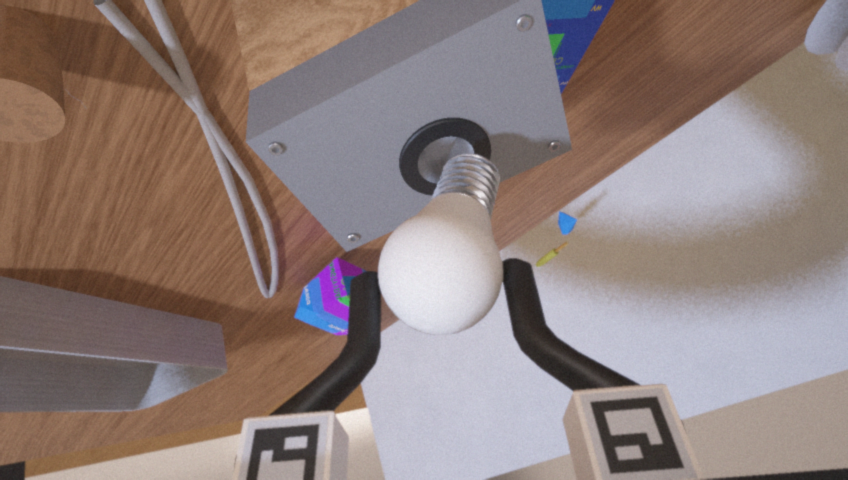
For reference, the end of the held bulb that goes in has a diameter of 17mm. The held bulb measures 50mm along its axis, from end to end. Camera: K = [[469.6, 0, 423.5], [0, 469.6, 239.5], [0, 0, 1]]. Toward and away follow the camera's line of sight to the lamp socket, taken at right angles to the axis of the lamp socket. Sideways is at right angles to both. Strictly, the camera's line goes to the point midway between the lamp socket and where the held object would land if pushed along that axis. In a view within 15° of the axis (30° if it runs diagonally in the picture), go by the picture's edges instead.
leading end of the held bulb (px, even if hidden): (471, 175)
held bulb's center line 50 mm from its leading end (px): (423, 322)
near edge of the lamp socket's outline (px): (437, 139)
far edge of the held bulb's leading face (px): (477, 195)
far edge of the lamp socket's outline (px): (454, 180)
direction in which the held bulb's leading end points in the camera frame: [0.27, -0.73, 0.62]
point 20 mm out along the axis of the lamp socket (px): (463, 205)
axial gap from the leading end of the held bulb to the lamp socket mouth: 11.9 mm
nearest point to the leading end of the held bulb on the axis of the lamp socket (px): (455, 186)
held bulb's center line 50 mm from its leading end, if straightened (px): (534, 321)
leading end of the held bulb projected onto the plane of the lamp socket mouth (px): (461, 150)

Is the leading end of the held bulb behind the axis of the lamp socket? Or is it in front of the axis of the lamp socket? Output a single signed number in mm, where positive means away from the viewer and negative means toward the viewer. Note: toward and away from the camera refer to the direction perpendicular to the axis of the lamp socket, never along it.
-1.6

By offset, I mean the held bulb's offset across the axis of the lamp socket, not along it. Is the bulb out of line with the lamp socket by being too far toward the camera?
Yes

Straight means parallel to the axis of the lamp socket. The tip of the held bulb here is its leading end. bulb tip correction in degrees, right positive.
-27

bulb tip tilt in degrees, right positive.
27
